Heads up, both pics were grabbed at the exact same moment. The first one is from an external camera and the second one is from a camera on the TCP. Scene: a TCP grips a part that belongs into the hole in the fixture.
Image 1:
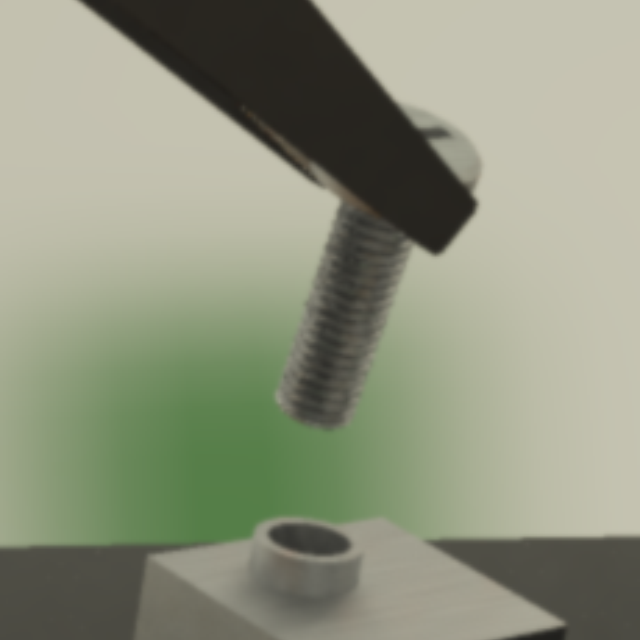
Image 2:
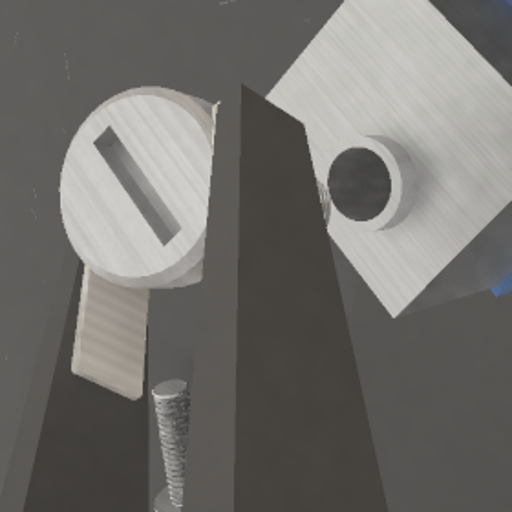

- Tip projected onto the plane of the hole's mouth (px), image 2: (367, 200)
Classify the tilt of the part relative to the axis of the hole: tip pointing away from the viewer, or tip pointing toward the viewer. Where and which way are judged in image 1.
Away
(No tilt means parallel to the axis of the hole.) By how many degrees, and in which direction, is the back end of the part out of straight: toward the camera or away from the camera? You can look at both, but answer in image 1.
11°, toward the camera
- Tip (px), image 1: (314, 408)
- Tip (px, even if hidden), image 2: (296, 208)
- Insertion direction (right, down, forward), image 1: [-0.21, 0.93, 0.30]
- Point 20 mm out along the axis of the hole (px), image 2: (309, 188)
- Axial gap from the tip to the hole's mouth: 27.9 mm
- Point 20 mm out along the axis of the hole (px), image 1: (326, 445)
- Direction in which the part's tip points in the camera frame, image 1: [-0.35, 0.82, 0.45]
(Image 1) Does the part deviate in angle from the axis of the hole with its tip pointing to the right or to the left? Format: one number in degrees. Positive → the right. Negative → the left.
-8
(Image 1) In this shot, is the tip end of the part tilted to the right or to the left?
It's tilted to the left.
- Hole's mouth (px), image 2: (358, 183)
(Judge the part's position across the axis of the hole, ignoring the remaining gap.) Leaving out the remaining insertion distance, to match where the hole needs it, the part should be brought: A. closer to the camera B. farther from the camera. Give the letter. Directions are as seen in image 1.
B
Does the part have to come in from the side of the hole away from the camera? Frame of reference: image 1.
No
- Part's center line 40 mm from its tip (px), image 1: (373, 232)
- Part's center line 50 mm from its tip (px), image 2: (173, 189)
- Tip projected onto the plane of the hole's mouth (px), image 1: (291, 540)
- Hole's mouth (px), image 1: (309, 539)
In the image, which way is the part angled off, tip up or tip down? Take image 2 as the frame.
Tip down
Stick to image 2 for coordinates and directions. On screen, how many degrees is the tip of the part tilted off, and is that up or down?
6°, down
